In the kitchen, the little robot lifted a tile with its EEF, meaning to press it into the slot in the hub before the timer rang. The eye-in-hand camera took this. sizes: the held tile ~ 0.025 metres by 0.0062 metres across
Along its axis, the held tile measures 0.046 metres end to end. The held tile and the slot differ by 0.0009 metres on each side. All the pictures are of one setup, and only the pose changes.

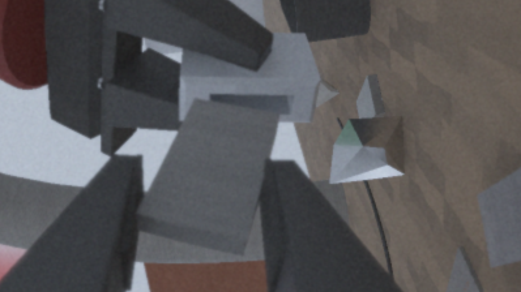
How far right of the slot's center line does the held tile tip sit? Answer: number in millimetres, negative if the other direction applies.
-4.8
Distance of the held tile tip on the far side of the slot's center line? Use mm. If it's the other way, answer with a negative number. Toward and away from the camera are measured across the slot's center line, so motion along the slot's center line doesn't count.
-7.2

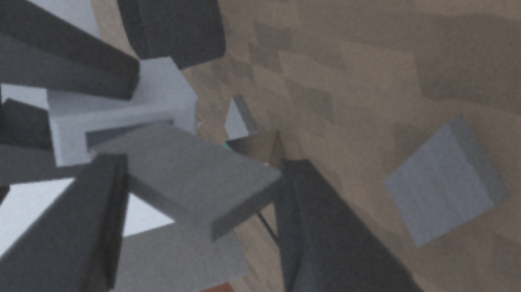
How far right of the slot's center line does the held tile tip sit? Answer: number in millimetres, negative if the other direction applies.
-1.6
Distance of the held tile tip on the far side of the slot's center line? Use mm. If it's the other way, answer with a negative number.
-2.4

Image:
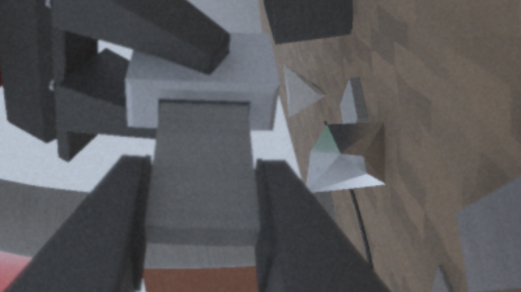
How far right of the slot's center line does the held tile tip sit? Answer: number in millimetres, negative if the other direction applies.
0.0
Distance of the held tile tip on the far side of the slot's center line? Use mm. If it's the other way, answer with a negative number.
0.0

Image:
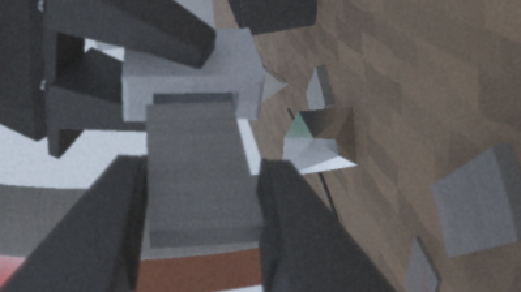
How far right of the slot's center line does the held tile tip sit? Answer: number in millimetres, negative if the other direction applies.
-2.4
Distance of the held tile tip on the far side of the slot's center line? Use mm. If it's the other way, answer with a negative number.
-5.4
